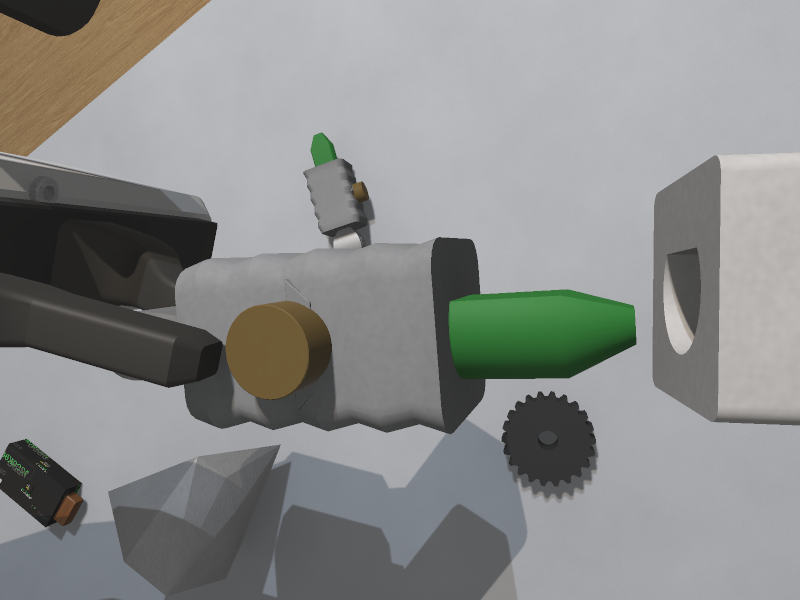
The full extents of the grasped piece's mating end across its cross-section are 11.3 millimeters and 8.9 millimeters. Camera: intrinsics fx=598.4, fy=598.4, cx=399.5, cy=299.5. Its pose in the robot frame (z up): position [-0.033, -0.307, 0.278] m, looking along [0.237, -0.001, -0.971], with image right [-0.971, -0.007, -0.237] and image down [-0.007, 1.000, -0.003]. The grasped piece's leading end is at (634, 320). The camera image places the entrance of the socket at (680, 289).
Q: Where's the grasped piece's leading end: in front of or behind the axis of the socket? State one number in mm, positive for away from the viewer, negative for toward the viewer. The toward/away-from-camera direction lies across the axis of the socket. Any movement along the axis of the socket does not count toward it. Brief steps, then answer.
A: Tip at (634, 320), socket at (680, 289)
Gap along the axis ≈ 3.2 mm
Pushed straight in, it lands at (668, 321)
Its miss has a component of 11.3 px away from the viewer
Scale that way ≈ 2.9 px/mm
Offset = 11.3 / 2.9 = 3.9 mm
Final answer: 3.9

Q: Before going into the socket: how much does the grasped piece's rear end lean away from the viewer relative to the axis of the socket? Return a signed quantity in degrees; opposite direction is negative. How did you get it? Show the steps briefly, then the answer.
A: If it were straight, the grasped piece would be seen about 79° from end-on
It's seen about 89° from end-on
Its rear end leans 89 - 79 = 10° away from the viewer, so its tip points toward the viewer
Final answer: 10

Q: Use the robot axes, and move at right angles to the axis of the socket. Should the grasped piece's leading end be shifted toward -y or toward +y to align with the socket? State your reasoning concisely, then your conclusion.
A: Move toward the bottom of the picture ≈ -3.0 mm, along [0.00, 1.00, 0.00]
Move away from the viewer ≈ -3.9 mm, along [0.06, 0.00, -1.00]
y: -3.0 × 1.0 + -3.9 × 0.0 = -3.0 mm
Final answer: -y

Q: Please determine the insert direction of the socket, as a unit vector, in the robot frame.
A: [-1.00, 0.00, -0.06]

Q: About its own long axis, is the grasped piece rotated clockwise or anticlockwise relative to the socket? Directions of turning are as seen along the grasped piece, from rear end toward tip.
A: Clockwise

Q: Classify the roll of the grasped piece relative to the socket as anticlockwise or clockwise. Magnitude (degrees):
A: 4 deg clockwise

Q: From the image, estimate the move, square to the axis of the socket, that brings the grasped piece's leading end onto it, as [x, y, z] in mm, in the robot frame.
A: [-0.2, -3.0, 3.9]

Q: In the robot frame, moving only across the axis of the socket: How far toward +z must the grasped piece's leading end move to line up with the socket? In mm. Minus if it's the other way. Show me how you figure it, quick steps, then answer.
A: Move toward the bottom of the picture ≈ -3.0 mm, along [0.00, 1.00, 0.00]
Move away from the viewer ≈ -3.9 mm, along [0.06, 0.00, -1.00]
z: -3.0 × 0.0 + -3.9 × -1.0 = 3.9 mm
Final answer: 3.9

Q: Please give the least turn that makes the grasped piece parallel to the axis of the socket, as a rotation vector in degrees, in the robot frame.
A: [0, -10, -3]

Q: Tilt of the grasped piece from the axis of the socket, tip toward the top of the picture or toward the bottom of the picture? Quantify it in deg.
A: 3 deg up

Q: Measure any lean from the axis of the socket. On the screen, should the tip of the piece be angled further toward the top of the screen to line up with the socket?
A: No

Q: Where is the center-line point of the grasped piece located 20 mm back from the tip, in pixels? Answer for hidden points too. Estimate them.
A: (441, 328)

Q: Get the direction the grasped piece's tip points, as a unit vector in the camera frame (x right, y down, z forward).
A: [0.94, -0.05, -0.34]

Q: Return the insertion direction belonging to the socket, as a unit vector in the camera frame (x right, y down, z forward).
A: [0.98, 0.01, -0.18]

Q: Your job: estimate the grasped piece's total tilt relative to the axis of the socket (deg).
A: 10
